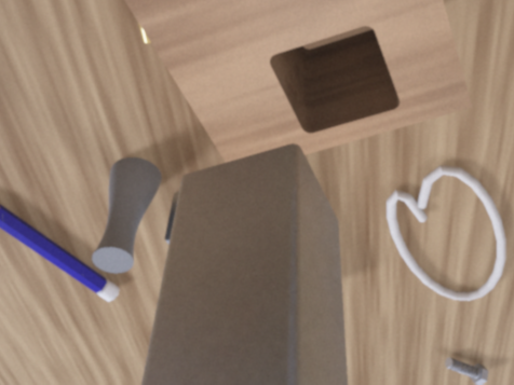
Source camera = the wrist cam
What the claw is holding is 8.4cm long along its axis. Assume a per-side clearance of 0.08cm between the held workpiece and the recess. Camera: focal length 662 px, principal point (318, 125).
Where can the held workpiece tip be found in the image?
(262, 200)
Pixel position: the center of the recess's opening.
(336, 83)
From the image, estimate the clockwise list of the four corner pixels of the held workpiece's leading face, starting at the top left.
(178, 175), (297, 141), (340, 224), (232, 252)
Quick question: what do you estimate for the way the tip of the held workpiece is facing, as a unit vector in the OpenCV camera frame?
[-0.02, -0.64, 0.77]
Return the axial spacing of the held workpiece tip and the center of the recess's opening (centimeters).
4.15
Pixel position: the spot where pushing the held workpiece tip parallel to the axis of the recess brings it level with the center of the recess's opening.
(269, 87)
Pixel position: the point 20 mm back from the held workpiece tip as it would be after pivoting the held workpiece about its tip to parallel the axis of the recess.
(258, 275)
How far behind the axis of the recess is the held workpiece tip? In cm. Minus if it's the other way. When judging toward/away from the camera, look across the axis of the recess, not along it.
+0.13
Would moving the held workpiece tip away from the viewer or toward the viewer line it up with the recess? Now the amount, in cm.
0.13 cm toward
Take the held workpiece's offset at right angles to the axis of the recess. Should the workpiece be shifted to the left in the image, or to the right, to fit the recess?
It should be shifted to the right.
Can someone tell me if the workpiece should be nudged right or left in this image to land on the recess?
It should be nudged right.
